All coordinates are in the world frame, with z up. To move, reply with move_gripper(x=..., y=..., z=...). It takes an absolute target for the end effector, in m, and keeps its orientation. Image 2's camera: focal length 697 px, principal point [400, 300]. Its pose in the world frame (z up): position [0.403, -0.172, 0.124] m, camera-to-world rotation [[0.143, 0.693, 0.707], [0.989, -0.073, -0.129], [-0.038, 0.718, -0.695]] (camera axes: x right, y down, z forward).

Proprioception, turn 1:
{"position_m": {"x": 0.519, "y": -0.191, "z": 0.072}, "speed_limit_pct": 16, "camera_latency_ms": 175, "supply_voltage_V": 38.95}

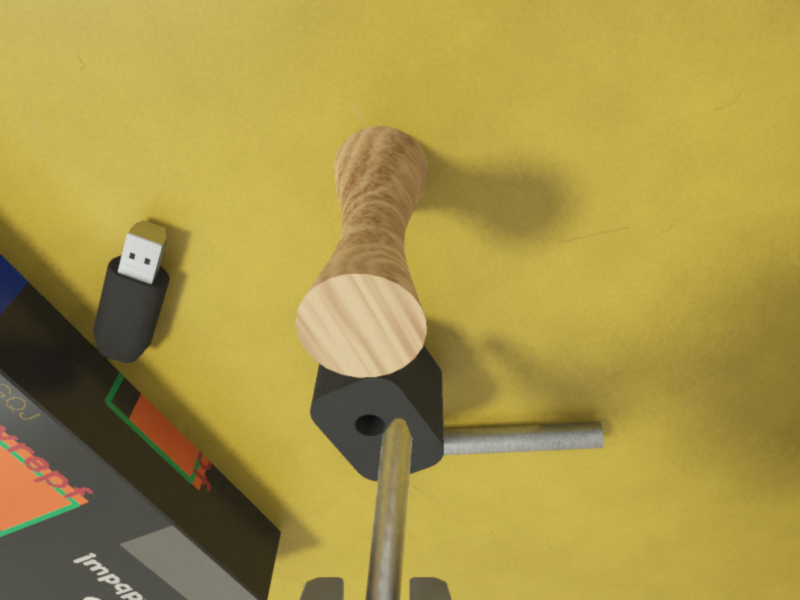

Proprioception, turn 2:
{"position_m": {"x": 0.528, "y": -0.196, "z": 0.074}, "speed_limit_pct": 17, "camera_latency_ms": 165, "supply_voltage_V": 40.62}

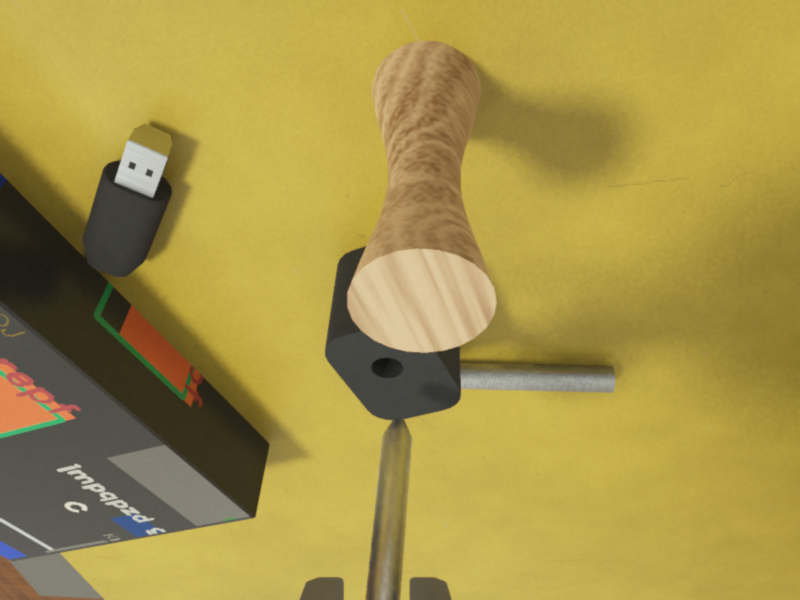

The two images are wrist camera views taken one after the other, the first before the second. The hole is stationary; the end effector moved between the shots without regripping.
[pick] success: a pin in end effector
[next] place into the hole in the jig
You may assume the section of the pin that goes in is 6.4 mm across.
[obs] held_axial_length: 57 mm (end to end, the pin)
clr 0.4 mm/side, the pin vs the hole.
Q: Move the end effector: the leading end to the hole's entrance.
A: move_gripper(x=0.524, y=-0.198, z=0.063)
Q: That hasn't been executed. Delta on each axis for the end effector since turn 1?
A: {"x": 0.009, "y": -0.005, "z": 0.002}
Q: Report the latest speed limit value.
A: 17%
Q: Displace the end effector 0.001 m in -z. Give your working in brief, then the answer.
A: Now at {"x": 0.528, "y": -0.196, "z": 0.074}
Move by {"x": 0.000, "y": 0.000, "z": -0.001}
x: 0.528 + 0.000 = 0.528
y: -0.196 + 0.000 = -0.196
z: 0.074 - 0.001 = 0.073
Final answer: move_gripper(x=0.528, y=-0.196, z=0.073)
